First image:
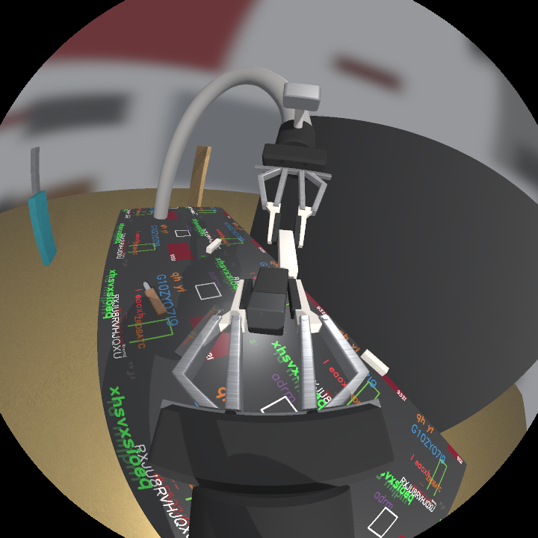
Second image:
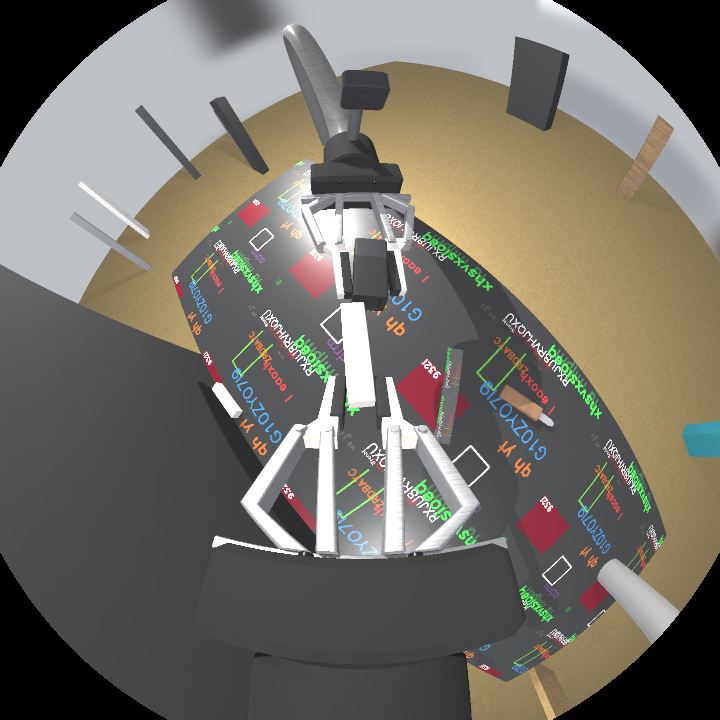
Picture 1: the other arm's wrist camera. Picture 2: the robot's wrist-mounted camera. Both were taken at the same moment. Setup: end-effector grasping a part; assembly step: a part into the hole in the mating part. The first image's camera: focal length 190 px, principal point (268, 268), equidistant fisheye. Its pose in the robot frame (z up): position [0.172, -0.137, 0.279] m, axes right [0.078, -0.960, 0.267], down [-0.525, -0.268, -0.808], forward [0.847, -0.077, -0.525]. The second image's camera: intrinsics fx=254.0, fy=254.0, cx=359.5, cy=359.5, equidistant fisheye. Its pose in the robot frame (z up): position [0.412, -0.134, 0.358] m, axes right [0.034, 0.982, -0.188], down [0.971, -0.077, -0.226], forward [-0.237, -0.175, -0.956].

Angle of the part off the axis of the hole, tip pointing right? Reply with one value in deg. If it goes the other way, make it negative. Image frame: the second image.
-7
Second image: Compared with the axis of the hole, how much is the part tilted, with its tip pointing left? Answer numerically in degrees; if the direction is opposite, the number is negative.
+7
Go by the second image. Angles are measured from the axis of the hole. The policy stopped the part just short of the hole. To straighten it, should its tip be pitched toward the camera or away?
Its tip should be pitched toward the camera.
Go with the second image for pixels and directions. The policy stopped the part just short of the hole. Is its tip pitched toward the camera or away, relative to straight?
Its tip is pitched away from the camera.
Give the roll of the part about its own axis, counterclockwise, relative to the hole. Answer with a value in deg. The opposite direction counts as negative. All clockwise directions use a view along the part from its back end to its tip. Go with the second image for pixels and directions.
+5
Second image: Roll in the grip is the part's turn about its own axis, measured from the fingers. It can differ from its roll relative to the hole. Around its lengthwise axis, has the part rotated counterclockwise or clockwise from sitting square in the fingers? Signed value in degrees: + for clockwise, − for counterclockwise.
-1
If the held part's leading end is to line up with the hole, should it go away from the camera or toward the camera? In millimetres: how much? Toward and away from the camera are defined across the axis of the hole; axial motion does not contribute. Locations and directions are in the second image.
Away, 3 mm
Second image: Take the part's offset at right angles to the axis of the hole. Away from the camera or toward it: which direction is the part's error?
Toward the camera.
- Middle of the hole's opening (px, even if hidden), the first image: (273, 279)
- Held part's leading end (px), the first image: (287, 275)
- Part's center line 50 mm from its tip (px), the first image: (285, 247)
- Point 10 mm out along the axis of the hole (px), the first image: (275, 274)
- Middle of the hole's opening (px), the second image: (369, 303)
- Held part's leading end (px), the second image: (352, 309)
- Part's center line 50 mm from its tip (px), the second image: (358, 369)
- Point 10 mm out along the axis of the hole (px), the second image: (368, 314)
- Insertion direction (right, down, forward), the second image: [0.02, -0.97, 0.22]
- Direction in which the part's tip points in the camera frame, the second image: [-0.09, -0.92, 0.38]
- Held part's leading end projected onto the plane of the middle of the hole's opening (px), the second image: (352, 301)
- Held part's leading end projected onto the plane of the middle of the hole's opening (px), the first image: (287, 279)
